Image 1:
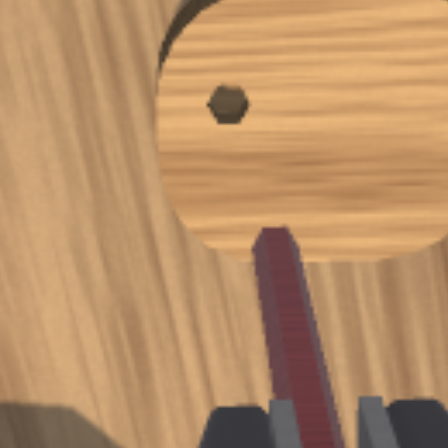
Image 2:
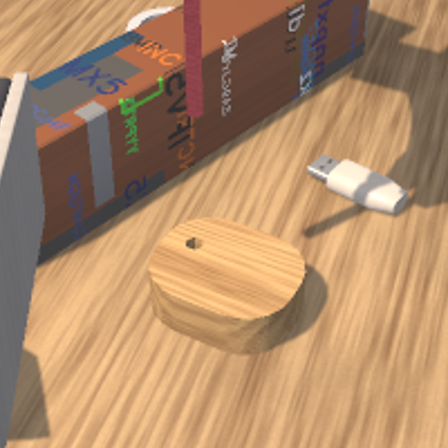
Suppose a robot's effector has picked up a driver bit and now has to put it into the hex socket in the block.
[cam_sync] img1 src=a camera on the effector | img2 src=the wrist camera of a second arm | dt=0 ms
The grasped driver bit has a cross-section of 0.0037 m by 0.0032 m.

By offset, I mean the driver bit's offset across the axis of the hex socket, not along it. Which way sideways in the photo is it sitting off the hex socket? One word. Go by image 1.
right
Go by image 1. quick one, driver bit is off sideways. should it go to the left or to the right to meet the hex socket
to the left
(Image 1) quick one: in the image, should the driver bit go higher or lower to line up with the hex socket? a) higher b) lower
a
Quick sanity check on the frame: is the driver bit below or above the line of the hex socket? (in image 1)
Below
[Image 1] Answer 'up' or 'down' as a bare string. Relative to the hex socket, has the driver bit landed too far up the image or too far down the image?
down
